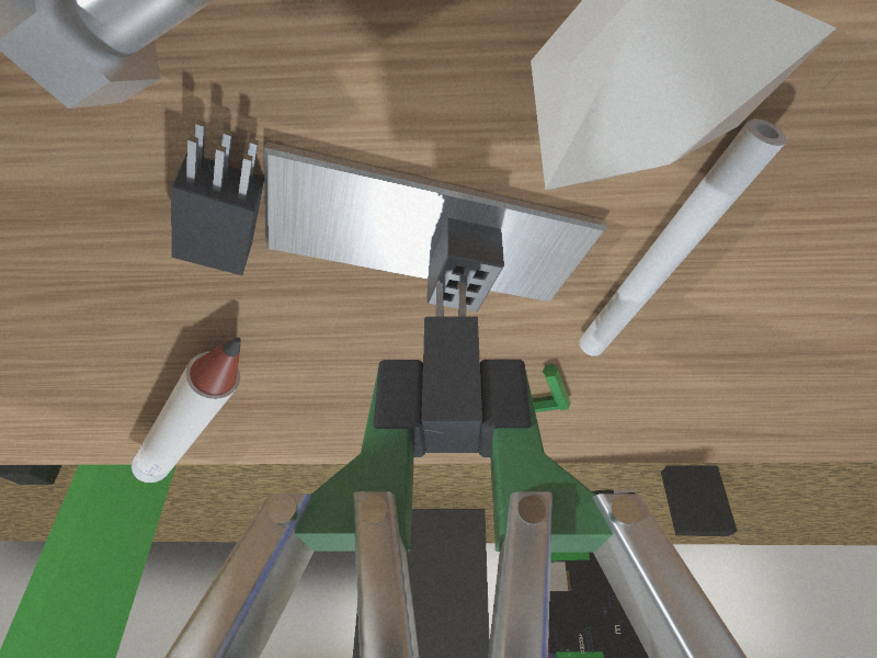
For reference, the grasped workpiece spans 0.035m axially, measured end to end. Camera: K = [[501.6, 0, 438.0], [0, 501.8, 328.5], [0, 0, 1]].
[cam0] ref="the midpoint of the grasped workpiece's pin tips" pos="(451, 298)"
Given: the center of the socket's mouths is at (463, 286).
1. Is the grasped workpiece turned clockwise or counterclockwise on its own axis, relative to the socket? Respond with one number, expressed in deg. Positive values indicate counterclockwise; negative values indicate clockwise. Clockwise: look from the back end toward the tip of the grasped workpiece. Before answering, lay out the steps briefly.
Across its tip, its midline runs from (437, 298) to (465, 298)
Matched to the socket, that would run from (437, 296) to (464, 301)
So it's rolled about 17° counterclockwise
Answer: 17
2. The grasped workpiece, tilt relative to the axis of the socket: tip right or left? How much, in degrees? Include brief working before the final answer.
Tip at (451, 298)
30 mm back along its center line: (451, 415)
If it were straight, that would be at (450, 416)
The difference has a component of 1.0 px right
At about 4.96 px/mm, that's 1.0 / 4.96 = 0.2 mm
Its back end leans asin(0.2 / 30) = 0° that way
Answer: 0°
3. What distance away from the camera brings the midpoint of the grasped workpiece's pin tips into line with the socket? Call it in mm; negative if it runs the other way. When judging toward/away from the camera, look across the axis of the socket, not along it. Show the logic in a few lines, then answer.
Tip at (451, 298), socket at (463, 286)
Gap along the axis ≈ 3.4 mm
Pushed straight in, it lands at (451, 287)
Its miss has a component of 0.8 px away from the camera
Scale that way ≈ 2.63 px/mm
Offset = 0.8 / 2.63 = 0.3 mm
Answer: -0.3
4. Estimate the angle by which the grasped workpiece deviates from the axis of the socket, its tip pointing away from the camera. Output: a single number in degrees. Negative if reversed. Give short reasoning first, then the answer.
If it were straight, the grasped workpiece would be seen about 53° from end-on
It's seen about 51° from end-on
Its back end leans 53 - 51 = 2° towards the camera, so its tip points away from the camera
Answer: 2
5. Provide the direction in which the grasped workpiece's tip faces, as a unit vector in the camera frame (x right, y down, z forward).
[0.01, -0.82, 0.58]
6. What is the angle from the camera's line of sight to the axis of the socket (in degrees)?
51°
